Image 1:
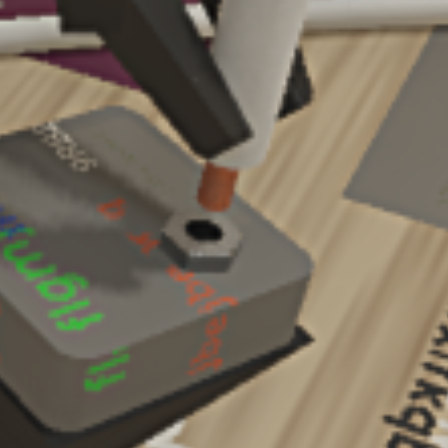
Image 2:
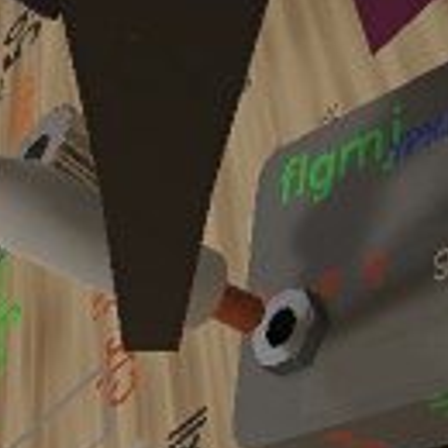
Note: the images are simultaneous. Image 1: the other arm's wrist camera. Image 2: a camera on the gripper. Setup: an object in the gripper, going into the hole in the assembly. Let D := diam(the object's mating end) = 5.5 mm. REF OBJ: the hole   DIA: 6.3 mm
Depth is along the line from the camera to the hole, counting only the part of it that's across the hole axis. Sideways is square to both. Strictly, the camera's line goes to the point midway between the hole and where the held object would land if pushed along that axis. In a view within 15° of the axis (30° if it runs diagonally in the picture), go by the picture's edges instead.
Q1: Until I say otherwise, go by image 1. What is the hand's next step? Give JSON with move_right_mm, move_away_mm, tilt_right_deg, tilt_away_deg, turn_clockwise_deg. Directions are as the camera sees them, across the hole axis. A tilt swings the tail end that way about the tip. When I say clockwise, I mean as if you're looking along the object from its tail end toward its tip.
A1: {"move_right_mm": -0.3, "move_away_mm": -0.2, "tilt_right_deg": 0, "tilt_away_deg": 0, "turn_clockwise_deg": 0}
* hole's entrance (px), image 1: [203, 231]
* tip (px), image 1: [212, 204]
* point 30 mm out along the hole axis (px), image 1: [246, 66]
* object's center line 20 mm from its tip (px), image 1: [240, 95]
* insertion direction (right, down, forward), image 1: [-0.15, 0.78, 0.60]
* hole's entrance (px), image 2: [280, 327]
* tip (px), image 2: [255, 317]
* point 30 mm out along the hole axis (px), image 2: [122, 250]
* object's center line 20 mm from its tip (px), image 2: [149, 266]
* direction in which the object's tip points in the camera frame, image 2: [0.78, 0.25, 0.58]
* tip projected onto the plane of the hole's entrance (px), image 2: [280, 329]
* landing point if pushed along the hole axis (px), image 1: [205, 230]
